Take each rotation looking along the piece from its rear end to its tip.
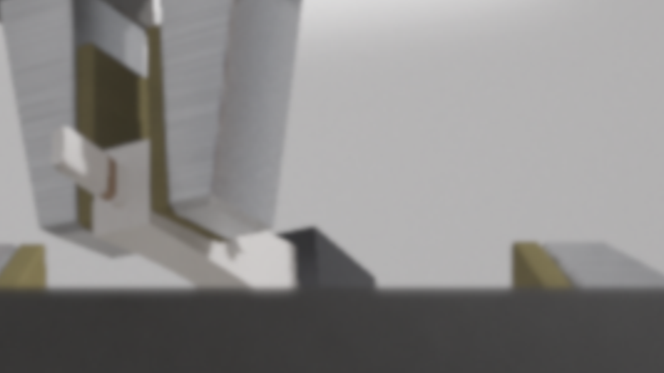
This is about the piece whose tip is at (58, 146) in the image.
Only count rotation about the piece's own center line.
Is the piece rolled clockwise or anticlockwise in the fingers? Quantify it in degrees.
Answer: 1.7 degrees clockwise
